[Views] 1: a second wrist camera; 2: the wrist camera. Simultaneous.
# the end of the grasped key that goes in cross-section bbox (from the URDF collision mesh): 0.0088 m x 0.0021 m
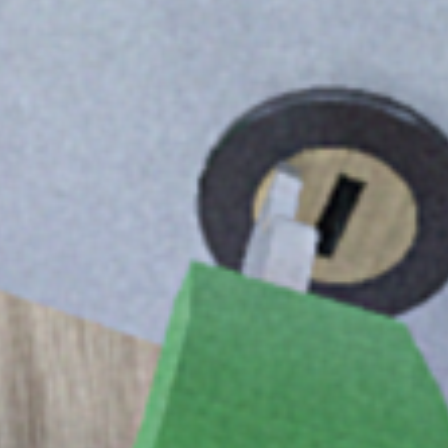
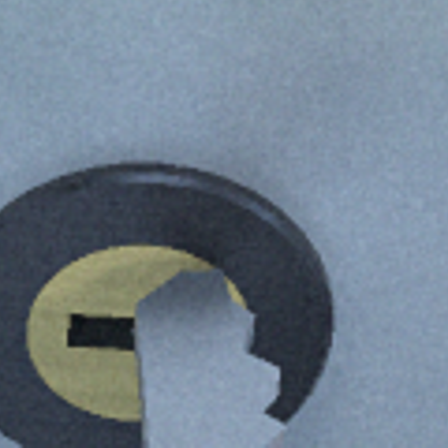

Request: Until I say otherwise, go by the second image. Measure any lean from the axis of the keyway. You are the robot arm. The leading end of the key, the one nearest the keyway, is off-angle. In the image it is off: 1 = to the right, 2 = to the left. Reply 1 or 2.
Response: 2
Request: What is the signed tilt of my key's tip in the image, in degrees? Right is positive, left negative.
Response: -8°
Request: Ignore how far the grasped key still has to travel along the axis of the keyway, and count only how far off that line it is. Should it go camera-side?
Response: No.
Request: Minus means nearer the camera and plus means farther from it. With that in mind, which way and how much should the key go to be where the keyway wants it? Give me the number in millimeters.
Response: +5.9 mm
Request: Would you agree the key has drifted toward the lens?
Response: Yes
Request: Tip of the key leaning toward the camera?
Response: No
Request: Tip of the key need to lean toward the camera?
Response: Yes
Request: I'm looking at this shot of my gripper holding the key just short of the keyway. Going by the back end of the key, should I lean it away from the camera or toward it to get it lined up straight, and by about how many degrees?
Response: Away from the camera, 5°
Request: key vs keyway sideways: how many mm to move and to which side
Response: 3.5 mm, left
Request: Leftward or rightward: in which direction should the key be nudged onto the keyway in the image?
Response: Leftward
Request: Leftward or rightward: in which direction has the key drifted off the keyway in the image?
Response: Rightward
